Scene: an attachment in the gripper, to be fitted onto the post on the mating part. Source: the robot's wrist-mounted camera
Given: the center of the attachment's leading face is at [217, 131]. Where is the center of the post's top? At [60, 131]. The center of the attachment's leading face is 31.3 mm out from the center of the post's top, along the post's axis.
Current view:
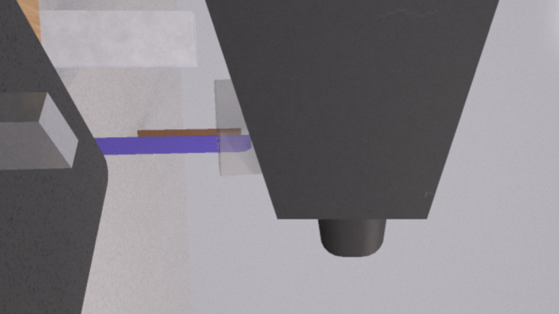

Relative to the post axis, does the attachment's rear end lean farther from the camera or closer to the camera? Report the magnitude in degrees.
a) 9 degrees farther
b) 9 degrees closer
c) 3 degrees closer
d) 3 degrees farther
a
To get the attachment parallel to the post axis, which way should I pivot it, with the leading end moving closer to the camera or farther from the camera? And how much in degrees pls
9 degrees farther
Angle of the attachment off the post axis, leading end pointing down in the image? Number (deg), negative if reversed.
2
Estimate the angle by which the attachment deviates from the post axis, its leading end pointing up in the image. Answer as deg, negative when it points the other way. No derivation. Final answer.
-2
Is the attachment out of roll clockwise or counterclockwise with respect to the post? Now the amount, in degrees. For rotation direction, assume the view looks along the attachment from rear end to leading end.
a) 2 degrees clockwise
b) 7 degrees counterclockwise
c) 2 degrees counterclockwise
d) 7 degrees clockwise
b
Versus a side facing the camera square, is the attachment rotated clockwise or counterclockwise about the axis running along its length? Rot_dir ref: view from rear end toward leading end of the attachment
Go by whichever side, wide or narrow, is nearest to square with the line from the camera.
clockwise
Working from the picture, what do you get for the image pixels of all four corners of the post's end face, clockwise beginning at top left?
[47, 92], [78, 140], [71, 168], [38, 121]
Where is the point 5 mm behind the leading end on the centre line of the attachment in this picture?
[241, 129]
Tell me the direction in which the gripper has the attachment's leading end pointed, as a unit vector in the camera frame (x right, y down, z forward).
[-0.96, 0.07, -0.26]
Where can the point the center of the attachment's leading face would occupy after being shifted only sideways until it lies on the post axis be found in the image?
[217, 129]
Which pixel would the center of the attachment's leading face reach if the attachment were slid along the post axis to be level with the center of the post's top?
[59, 134]
